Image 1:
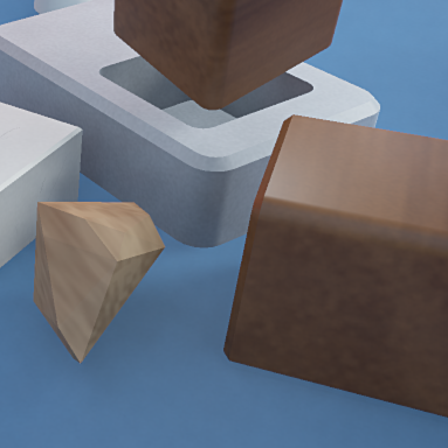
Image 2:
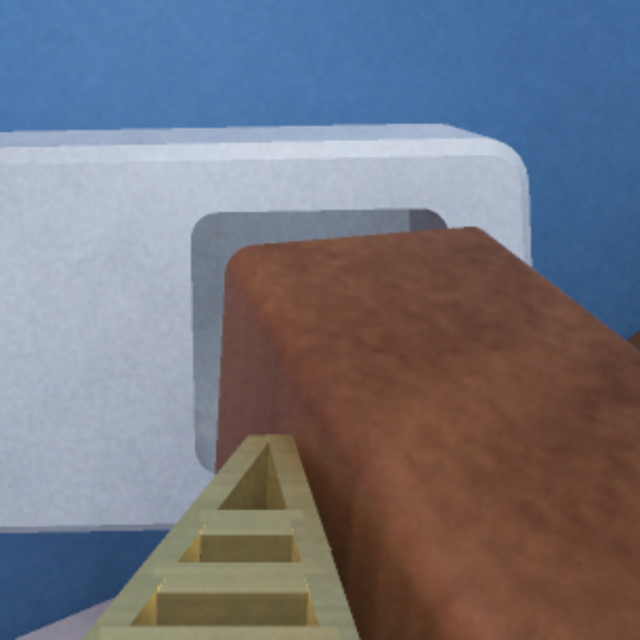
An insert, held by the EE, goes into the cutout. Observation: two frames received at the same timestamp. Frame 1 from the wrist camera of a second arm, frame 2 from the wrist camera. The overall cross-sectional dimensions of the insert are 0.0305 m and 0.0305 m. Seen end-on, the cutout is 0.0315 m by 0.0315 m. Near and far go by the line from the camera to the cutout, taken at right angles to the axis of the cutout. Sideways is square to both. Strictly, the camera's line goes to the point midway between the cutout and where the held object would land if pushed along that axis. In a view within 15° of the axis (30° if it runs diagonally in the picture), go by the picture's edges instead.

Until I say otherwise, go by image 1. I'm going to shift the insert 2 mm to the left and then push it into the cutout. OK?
No. Swing the insert's back end 18° away from the viewer, pivoting on its leading end. Then make that move, and push it straight in.
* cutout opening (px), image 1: [203, 79]
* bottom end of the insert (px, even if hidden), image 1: [219, 39]
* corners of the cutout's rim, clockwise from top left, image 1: [92, 70], [207, 35], [321, 88], [200, 132]
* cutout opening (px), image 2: [322, 341]
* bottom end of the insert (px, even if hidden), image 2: [348, 356]
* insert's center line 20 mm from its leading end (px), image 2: [451, 499]
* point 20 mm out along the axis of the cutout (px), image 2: [367, 420]
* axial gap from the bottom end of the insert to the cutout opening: 8 mm
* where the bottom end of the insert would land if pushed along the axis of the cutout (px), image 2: [331, 329]
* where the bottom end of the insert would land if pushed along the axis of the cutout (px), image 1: [212, 79]
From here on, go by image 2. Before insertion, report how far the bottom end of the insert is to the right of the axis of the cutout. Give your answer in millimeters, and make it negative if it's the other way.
2
